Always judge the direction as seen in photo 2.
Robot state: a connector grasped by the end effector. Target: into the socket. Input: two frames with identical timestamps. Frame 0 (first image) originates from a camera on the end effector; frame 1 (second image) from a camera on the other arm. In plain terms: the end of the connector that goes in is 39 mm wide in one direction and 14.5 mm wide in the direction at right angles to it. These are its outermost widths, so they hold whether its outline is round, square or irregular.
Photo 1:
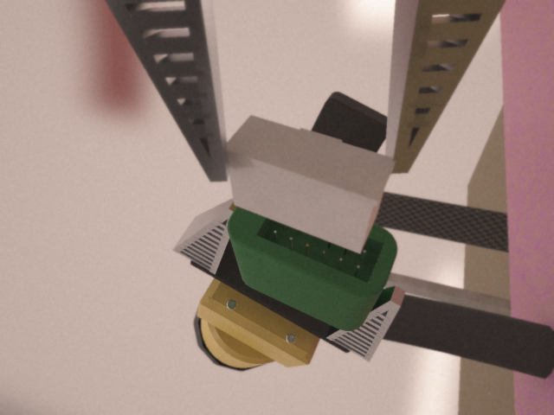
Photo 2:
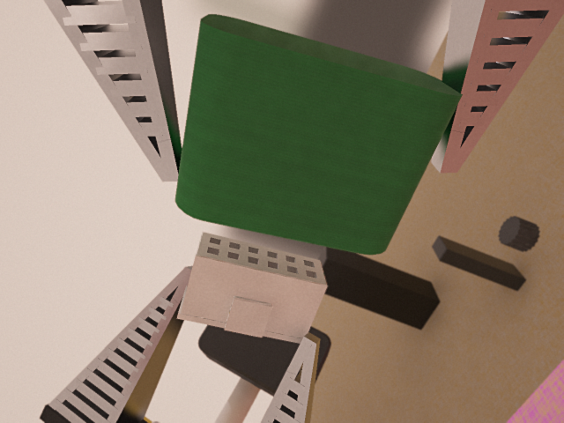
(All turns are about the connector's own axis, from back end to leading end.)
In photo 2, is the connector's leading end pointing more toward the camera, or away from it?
toward

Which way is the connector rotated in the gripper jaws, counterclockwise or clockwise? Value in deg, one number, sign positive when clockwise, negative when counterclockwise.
-28
